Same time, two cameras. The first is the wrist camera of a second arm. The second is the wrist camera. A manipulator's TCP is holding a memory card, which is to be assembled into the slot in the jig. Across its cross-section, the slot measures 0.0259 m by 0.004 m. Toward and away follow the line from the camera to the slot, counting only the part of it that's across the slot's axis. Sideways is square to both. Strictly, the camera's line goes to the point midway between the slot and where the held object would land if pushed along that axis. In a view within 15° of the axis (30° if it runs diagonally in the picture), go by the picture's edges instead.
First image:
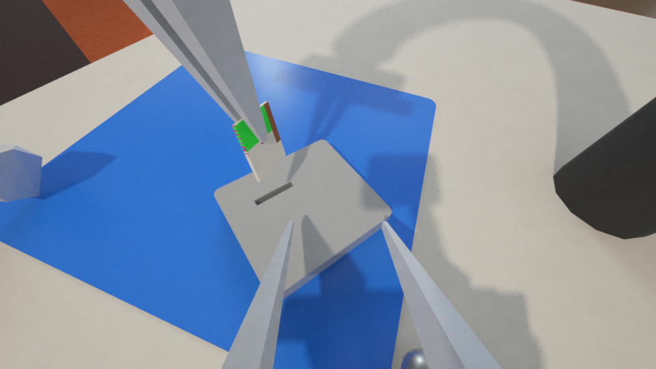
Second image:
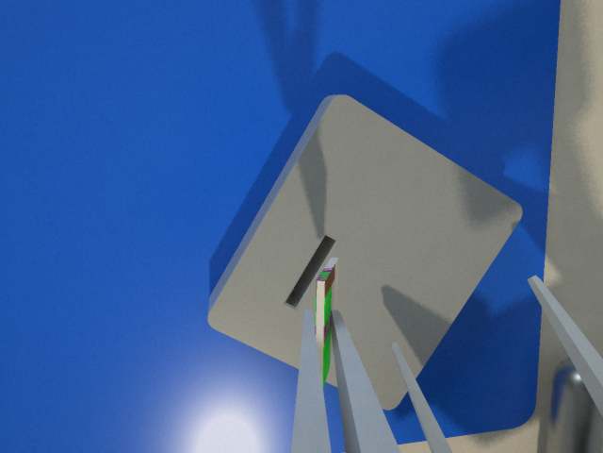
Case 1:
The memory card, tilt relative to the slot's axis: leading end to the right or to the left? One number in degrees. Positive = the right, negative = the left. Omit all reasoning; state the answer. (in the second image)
11

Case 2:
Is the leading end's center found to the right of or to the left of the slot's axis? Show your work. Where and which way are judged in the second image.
Leading end at (333, 300), slot at (310, 272)
Gap along the axis ≈ 26.1 mm
Pushed straight in, it lands at (318, 270)
Its miss has a component of 7.5 px to the right
Scale that way ≈ 3.08 px/mm
Offset = 7.5 / 3.08 = 2.4 mm
Final answer: Right

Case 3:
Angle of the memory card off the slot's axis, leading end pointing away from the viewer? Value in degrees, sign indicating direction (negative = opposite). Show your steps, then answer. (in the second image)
Leading end at (333, 300)
30 mm back along its center line: (320, 332)
If it were straight, that would be at (360, 351)
The difference has a component of 31.2 px toward the viewer
At about 4.08 px/mm, that's 31.2 / 4.08 = 7.6 mm
Its tail end leans asin(7.6 / 30) = 15° that way, so its leading end points away from the viewer
Final answer: 15

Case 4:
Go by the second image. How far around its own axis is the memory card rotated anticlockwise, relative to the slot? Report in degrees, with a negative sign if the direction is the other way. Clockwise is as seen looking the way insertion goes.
30

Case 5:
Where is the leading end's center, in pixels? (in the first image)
(272, 167)

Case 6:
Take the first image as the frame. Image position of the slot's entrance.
(274, 192)

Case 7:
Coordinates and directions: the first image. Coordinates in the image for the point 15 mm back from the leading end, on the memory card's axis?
(263, 144)

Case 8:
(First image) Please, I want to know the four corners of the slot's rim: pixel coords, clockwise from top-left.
(254, 200), (290, 181), (293, 185), (257, 205)

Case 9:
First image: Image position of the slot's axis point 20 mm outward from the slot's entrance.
(269, 173)

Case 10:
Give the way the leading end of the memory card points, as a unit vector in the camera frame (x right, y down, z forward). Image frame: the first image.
[0.16, 0.75, 0.65]

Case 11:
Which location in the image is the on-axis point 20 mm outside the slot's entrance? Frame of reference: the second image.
(321, 294)

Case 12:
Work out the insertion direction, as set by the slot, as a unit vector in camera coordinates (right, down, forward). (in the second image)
[-0.14, -0.24, 0.96]

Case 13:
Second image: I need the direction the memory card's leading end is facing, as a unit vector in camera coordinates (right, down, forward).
[0.16, -0.09, 0.98]

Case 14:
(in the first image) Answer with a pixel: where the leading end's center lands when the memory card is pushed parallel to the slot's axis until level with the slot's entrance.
(278, 193)

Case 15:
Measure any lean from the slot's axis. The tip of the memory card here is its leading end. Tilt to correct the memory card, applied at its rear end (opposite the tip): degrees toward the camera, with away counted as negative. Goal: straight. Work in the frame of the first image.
18°
